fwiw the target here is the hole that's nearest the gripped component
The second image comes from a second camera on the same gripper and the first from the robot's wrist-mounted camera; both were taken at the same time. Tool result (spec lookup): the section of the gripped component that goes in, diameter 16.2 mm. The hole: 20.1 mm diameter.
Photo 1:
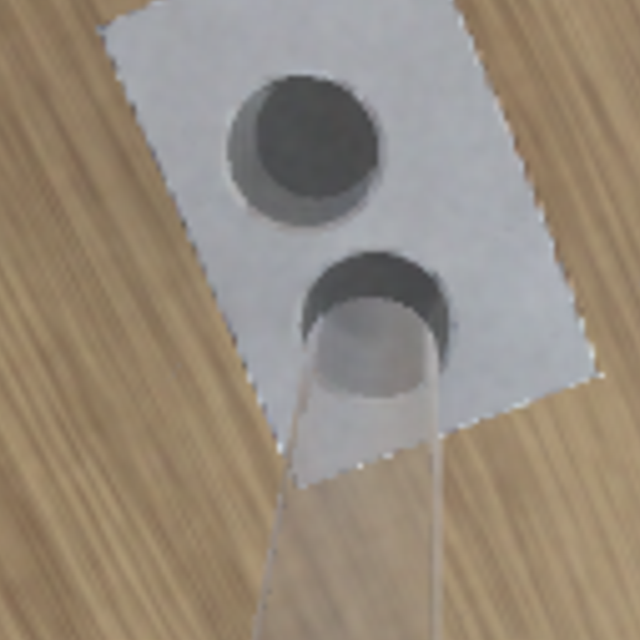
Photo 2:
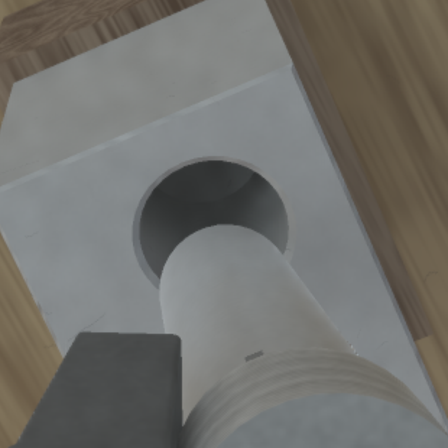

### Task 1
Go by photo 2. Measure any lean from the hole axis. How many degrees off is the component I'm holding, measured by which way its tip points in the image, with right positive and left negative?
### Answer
-2.8°
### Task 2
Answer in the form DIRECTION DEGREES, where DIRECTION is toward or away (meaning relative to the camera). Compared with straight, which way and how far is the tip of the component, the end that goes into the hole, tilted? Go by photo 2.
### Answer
away 14.0
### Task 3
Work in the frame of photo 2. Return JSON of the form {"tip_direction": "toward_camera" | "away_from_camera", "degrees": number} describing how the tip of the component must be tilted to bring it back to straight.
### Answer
{"tip_direction": "toward_camera", "degrees": 14.0}
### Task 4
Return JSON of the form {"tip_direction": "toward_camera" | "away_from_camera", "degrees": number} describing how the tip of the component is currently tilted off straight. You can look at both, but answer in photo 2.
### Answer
{"tip_direction": "away_from_camera", "degrees": 14.0}
